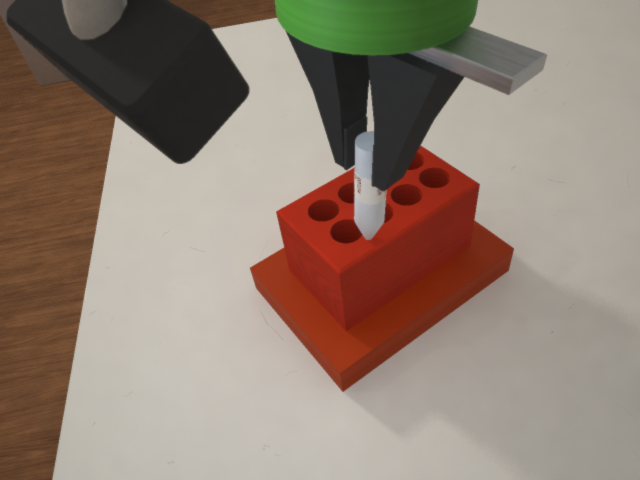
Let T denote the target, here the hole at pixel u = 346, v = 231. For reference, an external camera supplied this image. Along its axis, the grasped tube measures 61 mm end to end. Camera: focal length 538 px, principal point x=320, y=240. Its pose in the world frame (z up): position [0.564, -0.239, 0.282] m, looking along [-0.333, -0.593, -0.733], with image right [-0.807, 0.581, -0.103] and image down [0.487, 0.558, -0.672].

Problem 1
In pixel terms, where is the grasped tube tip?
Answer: x=368, y=237
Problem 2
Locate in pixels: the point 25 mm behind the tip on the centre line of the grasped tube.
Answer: x=369, y=202
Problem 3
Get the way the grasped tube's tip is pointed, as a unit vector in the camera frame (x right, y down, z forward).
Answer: [0.04, 0.68, 0.73]
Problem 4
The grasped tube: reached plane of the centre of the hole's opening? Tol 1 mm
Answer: Yes
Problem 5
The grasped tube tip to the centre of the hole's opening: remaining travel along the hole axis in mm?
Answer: 0.3 mm
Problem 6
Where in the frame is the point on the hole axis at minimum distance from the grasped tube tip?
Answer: x=346, y=230
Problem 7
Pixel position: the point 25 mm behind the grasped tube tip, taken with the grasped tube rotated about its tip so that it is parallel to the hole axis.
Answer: x=366, y=202
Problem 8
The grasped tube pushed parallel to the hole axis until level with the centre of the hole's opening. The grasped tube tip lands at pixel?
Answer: x=368, y=237
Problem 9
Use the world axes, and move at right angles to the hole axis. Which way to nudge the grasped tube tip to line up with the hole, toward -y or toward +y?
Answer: -y
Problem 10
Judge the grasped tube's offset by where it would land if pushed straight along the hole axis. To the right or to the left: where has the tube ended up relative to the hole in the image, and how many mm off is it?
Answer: To the right, 11.1 mm
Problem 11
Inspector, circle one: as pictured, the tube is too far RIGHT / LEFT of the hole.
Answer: Right
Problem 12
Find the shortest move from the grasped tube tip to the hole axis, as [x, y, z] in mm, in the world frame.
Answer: [5.5, -11.4, 0.0]
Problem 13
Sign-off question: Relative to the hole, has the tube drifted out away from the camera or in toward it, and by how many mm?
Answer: In toward the camera, 6.1 mm
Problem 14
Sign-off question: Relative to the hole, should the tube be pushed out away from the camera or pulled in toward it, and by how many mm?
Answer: Out away from the camera, 6.1 mm
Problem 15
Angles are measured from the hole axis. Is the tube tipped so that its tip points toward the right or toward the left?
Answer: Its tip points toward the left.
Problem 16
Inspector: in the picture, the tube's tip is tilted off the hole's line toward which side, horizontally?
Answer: Left
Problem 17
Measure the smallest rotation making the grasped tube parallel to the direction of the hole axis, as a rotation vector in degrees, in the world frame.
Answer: [2, 3, 0]
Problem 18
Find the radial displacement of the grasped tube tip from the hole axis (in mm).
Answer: 12.6
